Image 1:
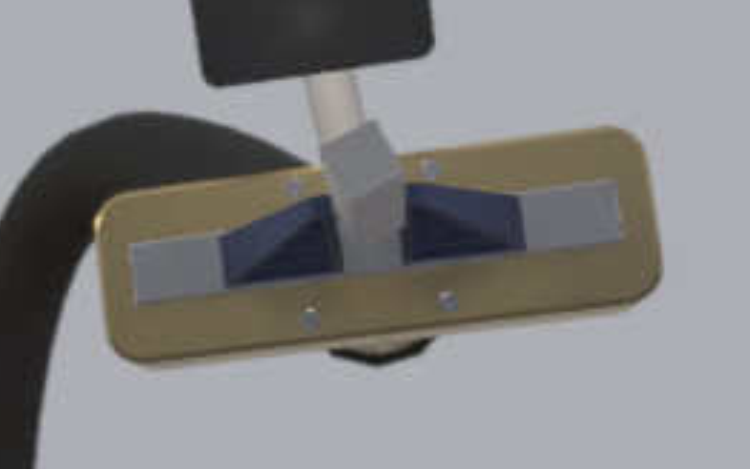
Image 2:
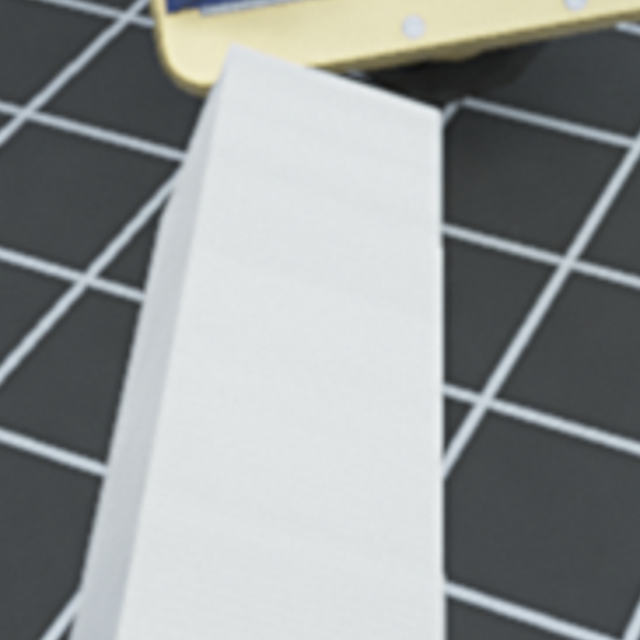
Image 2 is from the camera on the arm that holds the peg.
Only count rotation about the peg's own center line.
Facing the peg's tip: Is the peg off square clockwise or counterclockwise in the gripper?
Counterclockwise
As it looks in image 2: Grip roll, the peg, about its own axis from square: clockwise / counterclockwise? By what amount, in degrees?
Clockwise, 21°
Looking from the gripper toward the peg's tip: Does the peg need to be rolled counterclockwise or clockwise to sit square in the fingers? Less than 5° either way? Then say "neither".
Counterclockwise
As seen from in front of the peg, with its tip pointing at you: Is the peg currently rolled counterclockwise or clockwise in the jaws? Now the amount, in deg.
Counterclockwise, 21°
